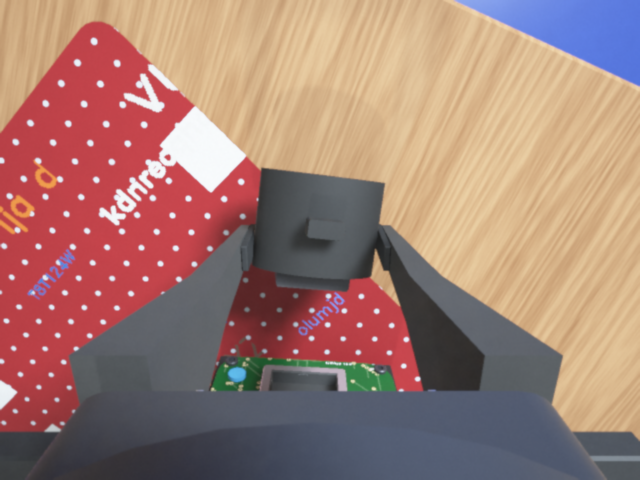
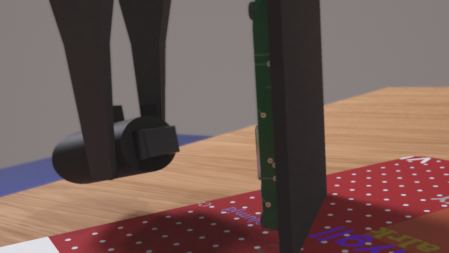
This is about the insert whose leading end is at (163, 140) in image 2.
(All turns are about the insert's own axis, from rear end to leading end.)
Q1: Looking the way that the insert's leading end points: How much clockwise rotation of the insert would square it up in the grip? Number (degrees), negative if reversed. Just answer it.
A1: 7.7
